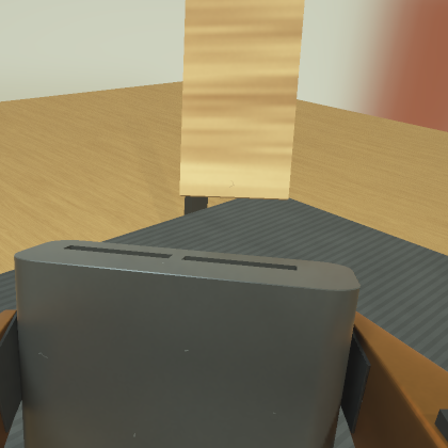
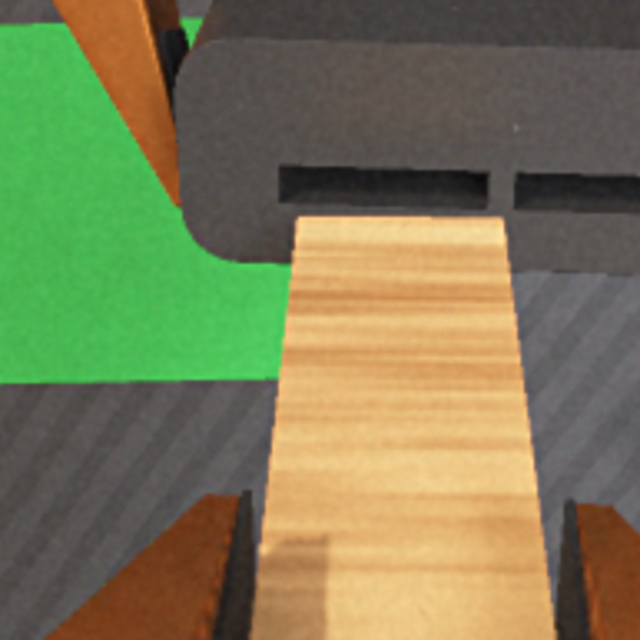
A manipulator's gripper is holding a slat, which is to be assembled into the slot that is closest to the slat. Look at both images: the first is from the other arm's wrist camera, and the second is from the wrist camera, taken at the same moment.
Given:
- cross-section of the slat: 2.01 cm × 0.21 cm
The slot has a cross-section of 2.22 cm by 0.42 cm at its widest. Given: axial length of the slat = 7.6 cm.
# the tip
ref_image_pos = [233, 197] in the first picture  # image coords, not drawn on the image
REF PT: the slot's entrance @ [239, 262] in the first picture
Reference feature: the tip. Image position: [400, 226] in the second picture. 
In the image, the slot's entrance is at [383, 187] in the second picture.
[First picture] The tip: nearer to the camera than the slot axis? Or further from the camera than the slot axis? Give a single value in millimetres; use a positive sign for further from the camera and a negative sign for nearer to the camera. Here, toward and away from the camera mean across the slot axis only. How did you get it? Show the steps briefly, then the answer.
The first picture: tip at [233, 197], slot at [239, 262]
The second picture: tip at [400, 226], slot at [383, 187]
Let g be the gap along the axis, d the offset away from the first picture's camera, and s the offset to the right in the first picture
s ≈ -2.1 mm
In the first picture it looks 11.9 mm out along the axis: 0.98 g + 0.2 d = 11.9
In the second picture it looks 3.5 mm out along the axis: 0.35 g + 0.92 d + 0.17 s = 3.5
Solving: g = 12.2 mm, d = -0.5 mm
=> -0.5
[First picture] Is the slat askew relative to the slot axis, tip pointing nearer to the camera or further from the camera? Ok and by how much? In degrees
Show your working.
Tip at [233, 197]
30 mm back along its center line: [243, 18]
If it were straight, that would be at [248, 15]
The difference has a component of 2.6 px further from the camera
At about 1.5 px/mm, that's 2.6 / 1.5 = 1.7 mm
Its rear end leans asin(1.7 / 30) = 3° that way, so its tip points nearer to the camera
=> Nearer, 3 degrees
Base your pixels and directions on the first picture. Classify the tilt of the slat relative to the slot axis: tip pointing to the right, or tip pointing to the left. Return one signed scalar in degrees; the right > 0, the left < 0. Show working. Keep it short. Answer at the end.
Tip at [233, 197]
30 mm back along its center line: [243, 18]
If it were straight, that would be at [248, 15]
The difference has a component of 4.5 px to the left
At about 5.9 px/mm, that's 4.5 / 5.9 = 0.8 mm
Its rear end leans asin(0.8 / 30) = 2° that way, so its tip points to the right
=> +2
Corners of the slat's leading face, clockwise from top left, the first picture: [179, 196], [181, 195], [288, 199], [288, 200]
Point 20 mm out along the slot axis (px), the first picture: [248, 155]
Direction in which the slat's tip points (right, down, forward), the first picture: [-0.03, 0.97, 0.26]
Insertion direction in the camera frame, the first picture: [-0.05, 0.95, 0.31]
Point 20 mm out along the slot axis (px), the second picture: [376, 263]
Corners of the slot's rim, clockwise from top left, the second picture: [278, 165], [490, 171], [488, 209], [279, 203]
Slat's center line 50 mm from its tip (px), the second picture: [402, 518]
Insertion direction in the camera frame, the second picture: [0.03, -0.57, 0.82]
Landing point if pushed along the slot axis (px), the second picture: [403, 182]
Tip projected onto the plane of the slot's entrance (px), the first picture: [228, 262]
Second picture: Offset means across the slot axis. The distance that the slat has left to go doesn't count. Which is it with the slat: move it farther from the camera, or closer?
Move it farther from the camera, 0.8 mm.
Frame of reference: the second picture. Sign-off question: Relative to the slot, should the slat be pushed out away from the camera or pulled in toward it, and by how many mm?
Out away from the camera, 0.8 mm
